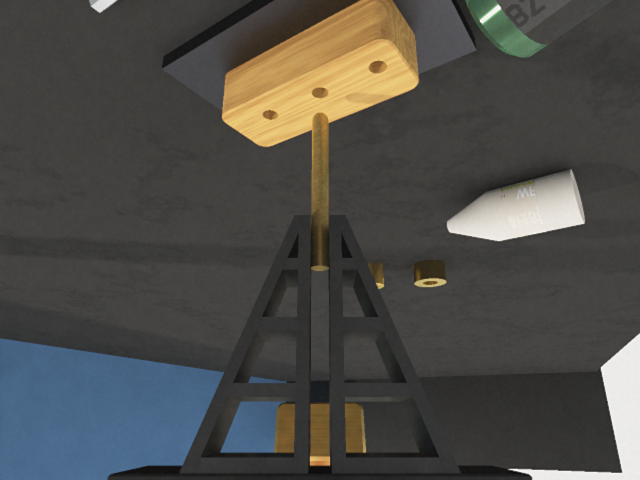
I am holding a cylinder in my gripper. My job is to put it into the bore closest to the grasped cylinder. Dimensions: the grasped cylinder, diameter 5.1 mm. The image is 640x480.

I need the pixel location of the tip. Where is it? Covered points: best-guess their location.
[320, 113]
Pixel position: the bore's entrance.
[320, 92]
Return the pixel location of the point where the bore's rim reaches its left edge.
[311, 92]
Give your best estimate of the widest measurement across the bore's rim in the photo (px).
17
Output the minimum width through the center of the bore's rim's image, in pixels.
11
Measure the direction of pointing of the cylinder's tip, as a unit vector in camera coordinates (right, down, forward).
[0.00, -0.94, 0.35]
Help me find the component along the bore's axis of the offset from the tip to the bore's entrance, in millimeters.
7
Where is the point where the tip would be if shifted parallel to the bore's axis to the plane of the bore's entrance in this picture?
[320, 95]
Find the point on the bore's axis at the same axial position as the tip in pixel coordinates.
[320, 111]
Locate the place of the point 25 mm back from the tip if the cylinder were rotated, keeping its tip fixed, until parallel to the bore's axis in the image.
[320, 184]
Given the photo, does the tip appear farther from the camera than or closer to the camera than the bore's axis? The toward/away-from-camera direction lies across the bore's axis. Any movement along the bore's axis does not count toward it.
Farther
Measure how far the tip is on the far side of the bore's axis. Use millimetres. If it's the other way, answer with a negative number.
1
